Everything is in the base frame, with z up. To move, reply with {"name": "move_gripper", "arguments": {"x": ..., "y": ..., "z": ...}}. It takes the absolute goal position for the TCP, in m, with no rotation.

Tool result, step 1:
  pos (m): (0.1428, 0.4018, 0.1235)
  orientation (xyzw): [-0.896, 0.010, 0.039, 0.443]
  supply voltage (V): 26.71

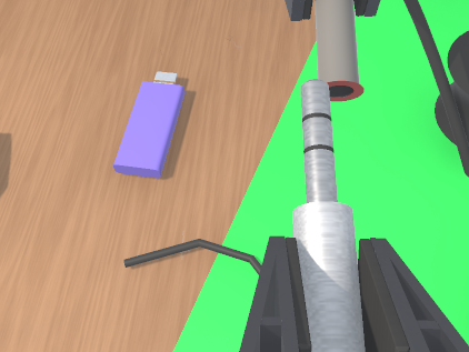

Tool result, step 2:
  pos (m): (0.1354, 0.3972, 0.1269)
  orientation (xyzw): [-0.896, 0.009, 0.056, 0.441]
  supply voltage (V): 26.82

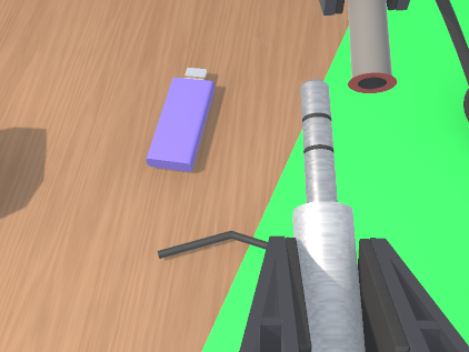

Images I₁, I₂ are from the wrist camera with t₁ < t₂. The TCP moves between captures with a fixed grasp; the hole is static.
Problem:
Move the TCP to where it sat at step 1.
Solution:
{"name": "move_gripper", "arguments": {"x": 0.1428, "y": 0.4018, "z": 0.1235}}
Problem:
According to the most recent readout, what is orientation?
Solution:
[-0.896, 0.009, 0.056, 0.441]
